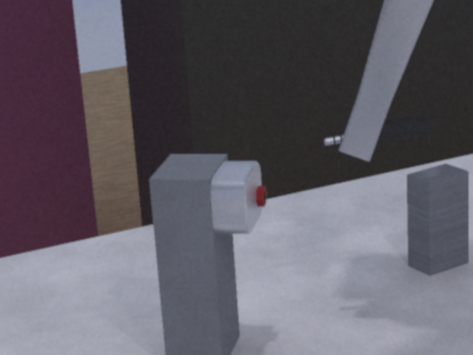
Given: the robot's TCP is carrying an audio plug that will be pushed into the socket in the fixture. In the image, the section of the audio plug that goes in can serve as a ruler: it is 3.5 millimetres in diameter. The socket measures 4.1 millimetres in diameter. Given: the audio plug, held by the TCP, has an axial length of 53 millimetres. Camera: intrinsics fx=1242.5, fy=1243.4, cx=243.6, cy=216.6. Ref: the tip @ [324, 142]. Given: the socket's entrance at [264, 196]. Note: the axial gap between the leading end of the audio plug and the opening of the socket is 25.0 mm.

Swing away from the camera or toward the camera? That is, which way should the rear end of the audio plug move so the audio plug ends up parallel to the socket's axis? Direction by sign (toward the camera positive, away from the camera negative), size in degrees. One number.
17.1
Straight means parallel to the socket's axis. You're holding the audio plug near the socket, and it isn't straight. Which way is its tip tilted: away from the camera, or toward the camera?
toward
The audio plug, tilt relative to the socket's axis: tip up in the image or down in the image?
Down
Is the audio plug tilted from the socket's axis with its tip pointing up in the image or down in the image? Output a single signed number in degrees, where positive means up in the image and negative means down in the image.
-10.3
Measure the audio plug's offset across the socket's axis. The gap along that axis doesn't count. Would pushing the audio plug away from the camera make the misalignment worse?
Yes
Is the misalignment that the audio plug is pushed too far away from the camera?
Yes
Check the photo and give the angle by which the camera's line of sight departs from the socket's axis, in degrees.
78.5
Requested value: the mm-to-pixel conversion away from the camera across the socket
0.4
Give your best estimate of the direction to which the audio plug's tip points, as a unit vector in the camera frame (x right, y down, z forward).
[-0.98, 0.18, -0.07]
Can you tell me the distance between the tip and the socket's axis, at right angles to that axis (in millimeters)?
34.4
